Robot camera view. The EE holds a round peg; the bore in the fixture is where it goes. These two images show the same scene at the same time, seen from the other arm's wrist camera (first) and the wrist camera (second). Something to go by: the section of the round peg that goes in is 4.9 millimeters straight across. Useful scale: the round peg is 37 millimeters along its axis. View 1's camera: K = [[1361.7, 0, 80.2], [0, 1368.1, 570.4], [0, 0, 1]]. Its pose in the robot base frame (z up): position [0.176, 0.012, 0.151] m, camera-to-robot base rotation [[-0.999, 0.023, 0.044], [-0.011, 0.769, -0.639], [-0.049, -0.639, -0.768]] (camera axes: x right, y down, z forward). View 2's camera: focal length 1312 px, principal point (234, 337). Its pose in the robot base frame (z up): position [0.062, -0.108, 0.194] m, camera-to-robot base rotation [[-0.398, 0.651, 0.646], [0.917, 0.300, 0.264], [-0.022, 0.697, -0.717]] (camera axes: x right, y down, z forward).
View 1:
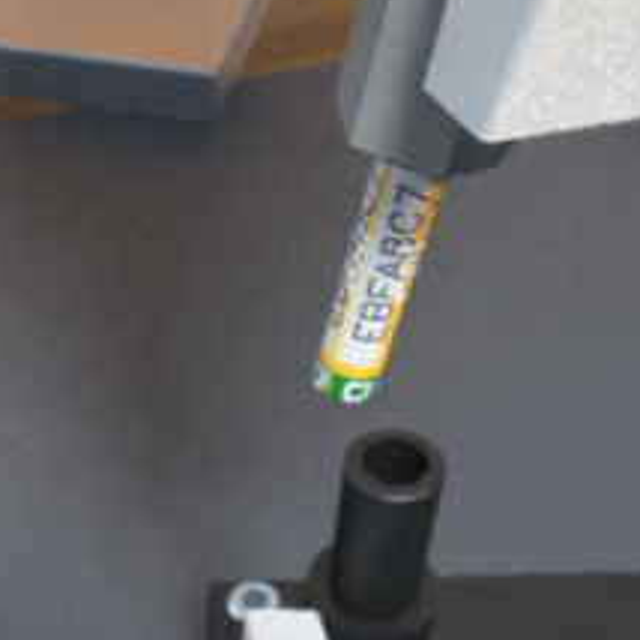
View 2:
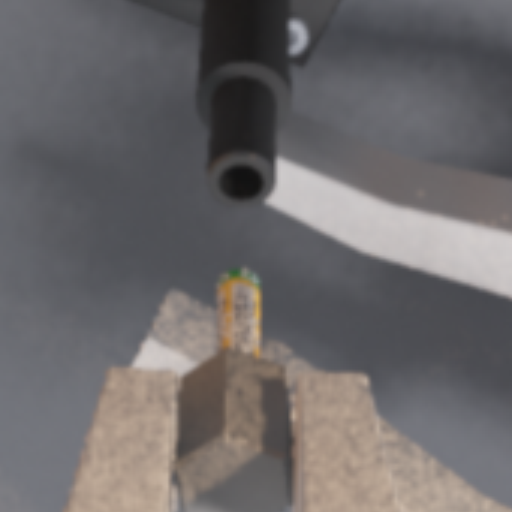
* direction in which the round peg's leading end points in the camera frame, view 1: [-0.11, 0.68, 0.73]
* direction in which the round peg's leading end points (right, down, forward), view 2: [0.02, -0.57, 0.82]
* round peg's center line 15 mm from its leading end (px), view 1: (394, 220)
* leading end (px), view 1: (342, 386)
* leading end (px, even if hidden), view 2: (239, 283)
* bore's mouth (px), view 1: (395, 461)
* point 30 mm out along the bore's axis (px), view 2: (236, 356)
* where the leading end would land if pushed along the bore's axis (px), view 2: (240, 223)
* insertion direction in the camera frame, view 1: [0.05, 0.64, 0.77]

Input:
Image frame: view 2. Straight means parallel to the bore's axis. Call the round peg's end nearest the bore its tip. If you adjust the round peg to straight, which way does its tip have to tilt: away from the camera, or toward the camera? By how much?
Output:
Toward the camera, 9.5 degrees

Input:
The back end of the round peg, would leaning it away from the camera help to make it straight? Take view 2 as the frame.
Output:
Yes
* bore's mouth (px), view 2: (241, 182)

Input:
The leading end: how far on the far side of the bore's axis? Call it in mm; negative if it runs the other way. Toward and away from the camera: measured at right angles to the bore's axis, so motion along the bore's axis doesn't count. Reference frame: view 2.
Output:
6.4

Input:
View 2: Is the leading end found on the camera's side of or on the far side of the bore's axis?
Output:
far side
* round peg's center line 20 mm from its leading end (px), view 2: (236, 383)
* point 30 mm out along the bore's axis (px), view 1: (451, 157)
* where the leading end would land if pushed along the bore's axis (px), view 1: (329, 485)
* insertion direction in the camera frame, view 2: [0.02, -0.70, 0.72]

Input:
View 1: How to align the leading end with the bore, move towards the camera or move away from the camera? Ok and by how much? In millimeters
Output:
3.8 mm away

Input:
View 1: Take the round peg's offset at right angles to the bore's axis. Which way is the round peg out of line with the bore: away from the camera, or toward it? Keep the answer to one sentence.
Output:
It is out of line toward the camera.
